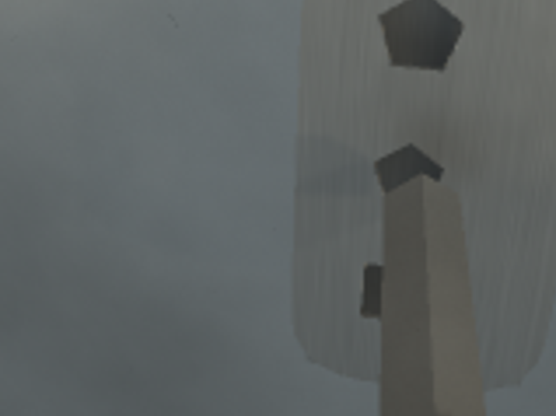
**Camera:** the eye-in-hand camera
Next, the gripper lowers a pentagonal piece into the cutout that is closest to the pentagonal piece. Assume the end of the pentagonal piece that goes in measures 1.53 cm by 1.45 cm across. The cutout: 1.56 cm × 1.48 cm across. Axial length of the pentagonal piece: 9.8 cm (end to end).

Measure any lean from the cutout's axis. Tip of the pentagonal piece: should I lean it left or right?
Right.
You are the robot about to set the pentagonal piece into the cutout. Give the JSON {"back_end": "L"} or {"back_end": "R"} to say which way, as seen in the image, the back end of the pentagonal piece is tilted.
{"back_end": "R"}
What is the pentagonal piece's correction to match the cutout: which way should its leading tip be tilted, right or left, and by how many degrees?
Right, 8 degrees
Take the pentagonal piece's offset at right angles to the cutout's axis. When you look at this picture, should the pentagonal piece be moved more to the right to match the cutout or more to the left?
left
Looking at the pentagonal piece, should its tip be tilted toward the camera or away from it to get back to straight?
away
